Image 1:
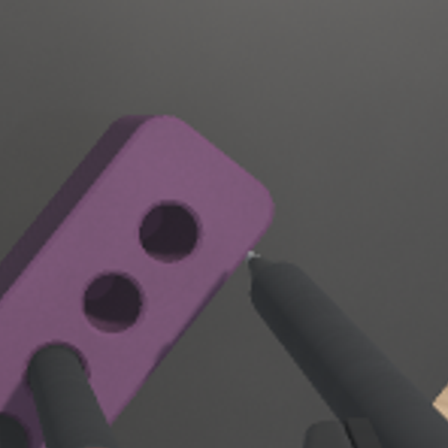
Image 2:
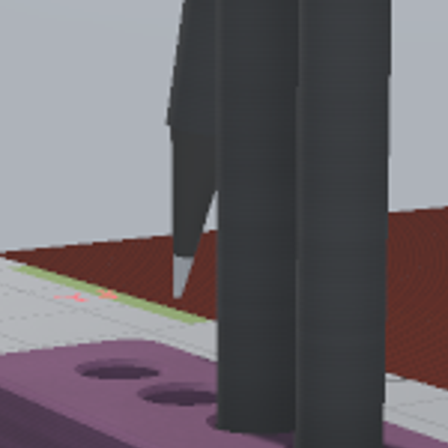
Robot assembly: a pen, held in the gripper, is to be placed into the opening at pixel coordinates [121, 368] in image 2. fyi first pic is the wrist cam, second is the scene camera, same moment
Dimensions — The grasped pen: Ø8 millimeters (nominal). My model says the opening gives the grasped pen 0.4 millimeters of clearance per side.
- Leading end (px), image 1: x=249, y=254
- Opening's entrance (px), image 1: x=169, y=233
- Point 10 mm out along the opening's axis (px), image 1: x=180, y=240
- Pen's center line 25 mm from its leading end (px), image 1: x=293, y=306
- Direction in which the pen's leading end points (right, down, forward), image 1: [-0.02, -0.18, 0.98]
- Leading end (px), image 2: x=177, y=296
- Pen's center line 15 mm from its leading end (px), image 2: x=197, y=163
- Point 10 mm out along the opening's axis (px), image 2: x=120, y=276
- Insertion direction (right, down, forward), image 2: [0.00, 0.98, 0.22]
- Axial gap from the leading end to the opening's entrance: 6 mm
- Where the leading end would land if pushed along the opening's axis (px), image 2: x=177, y=350
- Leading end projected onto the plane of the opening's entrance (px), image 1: x=240, y=250

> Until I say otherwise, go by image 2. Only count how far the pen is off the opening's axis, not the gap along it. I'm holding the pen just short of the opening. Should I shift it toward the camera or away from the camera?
I should shift it toward the camera.

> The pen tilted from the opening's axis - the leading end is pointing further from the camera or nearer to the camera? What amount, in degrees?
3° further

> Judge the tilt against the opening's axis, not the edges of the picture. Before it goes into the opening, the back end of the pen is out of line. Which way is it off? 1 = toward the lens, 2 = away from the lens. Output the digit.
1

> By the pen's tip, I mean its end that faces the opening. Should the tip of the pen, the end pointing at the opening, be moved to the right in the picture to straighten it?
Yes

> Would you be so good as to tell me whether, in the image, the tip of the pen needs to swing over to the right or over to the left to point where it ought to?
It needs to swing 8° over to the right.

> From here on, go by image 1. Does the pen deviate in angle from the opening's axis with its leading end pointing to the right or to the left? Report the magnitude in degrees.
1° left

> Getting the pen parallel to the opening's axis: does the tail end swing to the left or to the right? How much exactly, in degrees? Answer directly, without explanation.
1° left

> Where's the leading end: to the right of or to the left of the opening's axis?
Right
